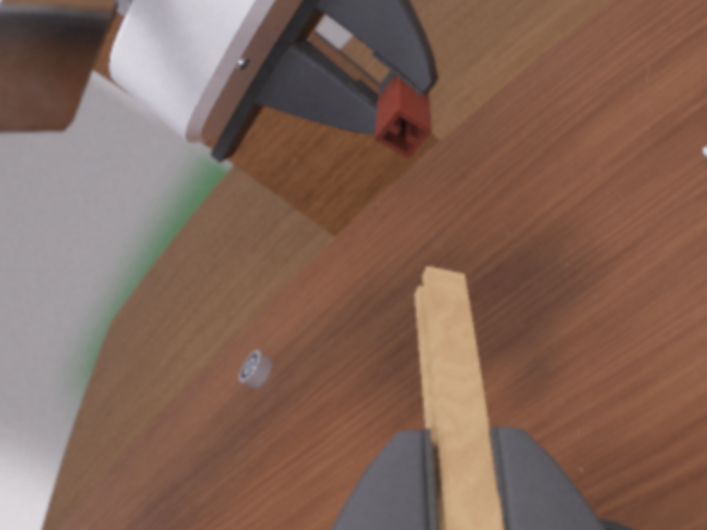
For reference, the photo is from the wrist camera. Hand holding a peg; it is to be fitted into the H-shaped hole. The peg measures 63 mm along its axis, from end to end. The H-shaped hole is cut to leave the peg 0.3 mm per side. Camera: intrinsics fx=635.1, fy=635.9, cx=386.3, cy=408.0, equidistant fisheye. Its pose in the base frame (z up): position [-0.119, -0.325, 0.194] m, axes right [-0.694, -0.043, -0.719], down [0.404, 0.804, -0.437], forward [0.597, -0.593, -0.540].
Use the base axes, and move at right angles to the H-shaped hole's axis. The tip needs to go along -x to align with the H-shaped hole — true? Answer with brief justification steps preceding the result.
Move right ≈ -8.4 mm, along [-0.73, -0.02, -0.68]
Move to the far side ≈ -2.6 mm, along [0.68, -0.02, -0.73]
x: -8.4 × -0.73 + -2.6 × 0.68 = 4.4 mm
Final answer: No
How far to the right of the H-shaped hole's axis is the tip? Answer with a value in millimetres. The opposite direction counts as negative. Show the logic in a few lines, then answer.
Tip at (439, 284), H-shaped hole at (403, 134)
Gap along the axis ≈ 63.5 mm
Pushed straight in, it lands at (431, 141)
Its miss has a component of 28.2 px right
Scale that way ≈ 3.36 px/mm
Offset = 28.2 / 3.36 = 8.4 mm
Final answer: +8.4
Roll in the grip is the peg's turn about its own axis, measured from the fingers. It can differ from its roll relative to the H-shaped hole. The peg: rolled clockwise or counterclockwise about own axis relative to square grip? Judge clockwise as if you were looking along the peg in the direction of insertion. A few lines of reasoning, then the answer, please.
Across its tip, its midline runs from (420, 281) to (457, 288)
Square in the fingers, that would run from (419, 285) to (458, 284)
So it's rolled about 16° clockwise
Final answer: Clockwise
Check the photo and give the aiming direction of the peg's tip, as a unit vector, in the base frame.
[0.06, -1.00, 0.04]
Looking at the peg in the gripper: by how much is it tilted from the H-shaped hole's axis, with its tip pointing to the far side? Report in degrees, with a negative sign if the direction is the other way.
+1
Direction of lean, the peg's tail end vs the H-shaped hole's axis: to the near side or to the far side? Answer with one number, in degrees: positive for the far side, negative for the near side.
-1
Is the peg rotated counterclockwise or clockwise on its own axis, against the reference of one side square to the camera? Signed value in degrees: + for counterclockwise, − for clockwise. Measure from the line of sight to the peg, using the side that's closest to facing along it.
-24
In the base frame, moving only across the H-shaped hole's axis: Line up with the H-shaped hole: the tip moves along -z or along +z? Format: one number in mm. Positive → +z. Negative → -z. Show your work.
Move right ≈ -8.4 mm, along [-0.73, -0.02, -0.68]
Move to the far side ≈ -2.6 mm, along [0.68, -0.02, -0.73]
z: -8.4 × -0.68 + -2.6 × -0.73 = 7.6 mm
Final answer: +7.6
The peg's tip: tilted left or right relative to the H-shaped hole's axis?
Left
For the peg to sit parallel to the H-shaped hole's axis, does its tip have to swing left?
No
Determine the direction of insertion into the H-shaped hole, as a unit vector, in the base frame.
[0.00, -1.00, 0.03]
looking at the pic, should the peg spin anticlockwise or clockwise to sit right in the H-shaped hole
clockwise
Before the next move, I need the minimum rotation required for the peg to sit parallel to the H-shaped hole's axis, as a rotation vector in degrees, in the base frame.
[1, 0, -3]
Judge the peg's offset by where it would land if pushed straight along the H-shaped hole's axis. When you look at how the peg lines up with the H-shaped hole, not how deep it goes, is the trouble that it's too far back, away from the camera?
Yes
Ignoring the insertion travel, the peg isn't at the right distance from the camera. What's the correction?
Bring it closer to the camera.
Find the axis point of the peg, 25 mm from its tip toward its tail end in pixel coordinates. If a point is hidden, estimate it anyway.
(449, 368)
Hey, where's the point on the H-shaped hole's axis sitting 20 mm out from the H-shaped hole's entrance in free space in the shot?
(402, 170)
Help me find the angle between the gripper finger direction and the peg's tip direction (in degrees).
9
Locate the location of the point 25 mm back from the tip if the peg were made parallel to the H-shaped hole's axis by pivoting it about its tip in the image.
(442, 370)
